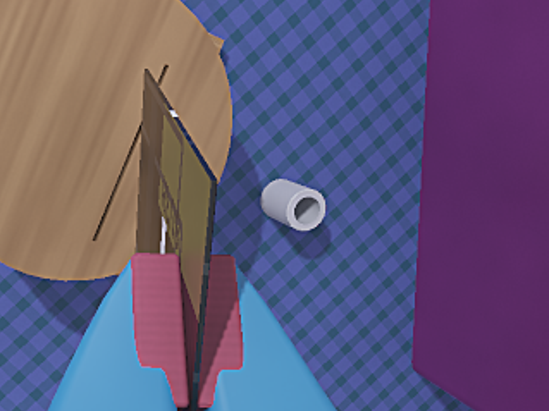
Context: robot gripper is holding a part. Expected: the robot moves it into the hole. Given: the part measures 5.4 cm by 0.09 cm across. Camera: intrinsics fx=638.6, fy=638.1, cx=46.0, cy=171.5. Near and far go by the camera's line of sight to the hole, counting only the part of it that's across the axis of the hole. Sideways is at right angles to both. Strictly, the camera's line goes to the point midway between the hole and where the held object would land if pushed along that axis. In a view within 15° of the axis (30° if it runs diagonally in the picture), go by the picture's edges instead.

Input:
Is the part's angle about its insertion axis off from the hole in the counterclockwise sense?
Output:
Yes.

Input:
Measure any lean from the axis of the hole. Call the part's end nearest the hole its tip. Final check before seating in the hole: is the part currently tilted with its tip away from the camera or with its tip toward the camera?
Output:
It is tilted with its tip 8° away from the camera.

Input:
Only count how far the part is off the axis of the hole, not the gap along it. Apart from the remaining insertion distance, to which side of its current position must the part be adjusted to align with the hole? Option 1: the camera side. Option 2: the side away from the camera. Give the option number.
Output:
1

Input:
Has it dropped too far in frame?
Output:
Yes

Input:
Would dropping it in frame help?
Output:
No

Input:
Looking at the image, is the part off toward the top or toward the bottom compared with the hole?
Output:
It's off toward the bottom of the image.

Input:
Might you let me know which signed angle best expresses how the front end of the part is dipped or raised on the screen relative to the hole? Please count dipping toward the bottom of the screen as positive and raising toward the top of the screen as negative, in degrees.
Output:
-13°

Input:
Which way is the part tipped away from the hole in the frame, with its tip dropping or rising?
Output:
rising

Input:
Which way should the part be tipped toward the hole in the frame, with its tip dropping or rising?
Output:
dropping
